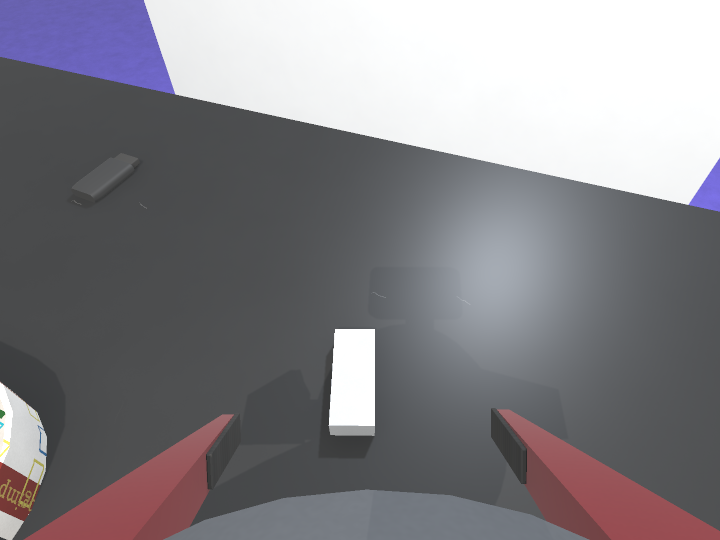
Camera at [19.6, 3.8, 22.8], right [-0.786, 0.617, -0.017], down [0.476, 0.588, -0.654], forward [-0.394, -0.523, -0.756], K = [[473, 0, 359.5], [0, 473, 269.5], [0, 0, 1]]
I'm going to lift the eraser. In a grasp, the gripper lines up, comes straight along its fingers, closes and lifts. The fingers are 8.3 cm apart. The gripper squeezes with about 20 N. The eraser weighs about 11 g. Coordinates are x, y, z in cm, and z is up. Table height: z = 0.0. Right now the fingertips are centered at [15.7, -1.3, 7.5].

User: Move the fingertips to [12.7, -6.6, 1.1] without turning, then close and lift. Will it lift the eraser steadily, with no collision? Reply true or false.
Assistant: true

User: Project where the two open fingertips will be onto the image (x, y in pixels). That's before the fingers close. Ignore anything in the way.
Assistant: [268, 363] and [428, 360]

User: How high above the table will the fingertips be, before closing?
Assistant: 1.1 cm

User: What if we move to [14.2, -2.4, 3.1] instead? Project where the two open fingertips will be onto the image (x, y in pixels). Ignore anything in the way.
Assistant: [280, 427] and [474, 424]

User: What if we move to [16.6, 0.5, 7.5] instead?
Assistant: [243, 489] and [515, 484]

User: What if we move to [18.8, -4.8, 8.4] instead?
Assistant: [102, 393] and [352, 388]

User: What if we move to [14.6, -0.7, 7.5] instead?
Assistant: [279, 419] and [527, 415]
